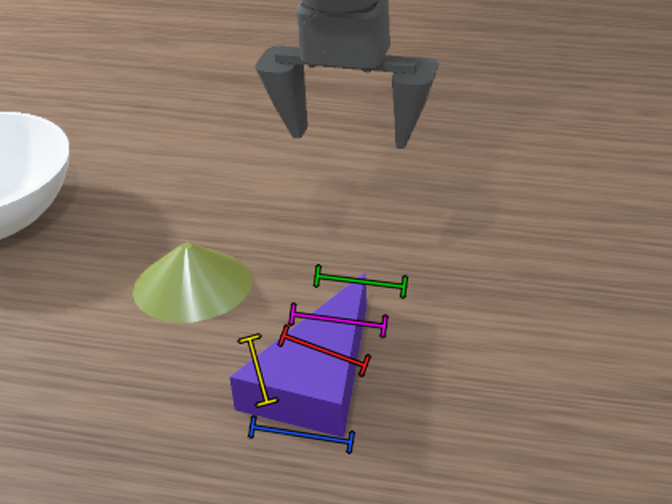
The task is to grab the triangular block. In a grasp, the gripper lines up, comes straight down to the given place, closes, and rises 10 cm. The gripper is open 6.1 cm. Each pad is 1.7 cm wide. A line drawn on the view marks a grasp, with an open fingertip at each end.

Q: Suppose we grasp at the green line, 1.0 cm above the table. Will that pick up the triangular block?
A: No
